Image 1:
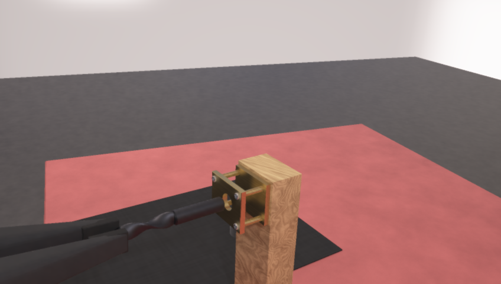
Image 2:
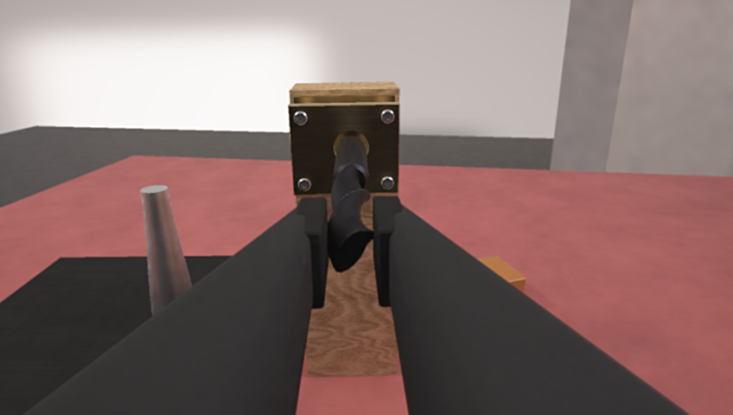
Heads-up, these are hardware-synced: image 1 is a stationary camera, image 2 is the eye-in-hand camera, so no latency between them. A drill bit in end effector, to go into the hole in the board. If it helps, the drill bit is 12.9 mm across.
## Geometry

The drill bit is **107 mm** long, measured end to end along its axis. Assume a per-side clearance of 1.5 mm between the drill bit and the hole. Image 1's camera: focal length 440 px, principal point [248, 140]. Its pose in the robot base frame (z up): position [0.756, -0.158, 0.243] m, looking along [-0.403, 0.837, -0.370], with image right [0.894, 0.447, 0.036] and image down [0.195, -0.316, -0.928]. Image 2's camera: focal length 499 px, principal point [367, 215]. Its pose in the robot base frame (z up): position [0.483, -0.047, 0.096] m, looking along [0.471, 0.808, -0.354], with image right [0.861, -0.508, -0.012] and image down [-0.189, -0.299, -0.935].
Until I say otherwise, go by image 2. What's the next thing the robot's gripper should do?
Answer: It's lined up and straight, so push it straight in.
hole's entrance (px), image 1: [227, 202]
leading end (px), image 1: [221, 203]
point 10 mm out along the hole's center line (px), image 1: [217, 204]
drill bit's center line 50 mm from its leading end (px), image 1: [170, 218]
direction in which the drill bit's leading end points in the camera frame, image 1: [0.82, -0.18, 0.54]
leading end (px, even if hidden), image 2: [351, 150]
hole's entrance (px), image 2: [351, 147]
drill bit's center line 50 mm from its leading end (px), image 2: [351, 183]
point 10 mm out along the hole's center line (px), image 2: [351, 153]
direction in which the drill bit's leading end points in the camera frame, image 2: [-0.03, -0.35, 0.93]
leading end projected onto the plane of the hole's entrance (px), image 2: [351, 147]
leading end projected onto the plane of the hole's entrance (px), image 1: [227, 201]
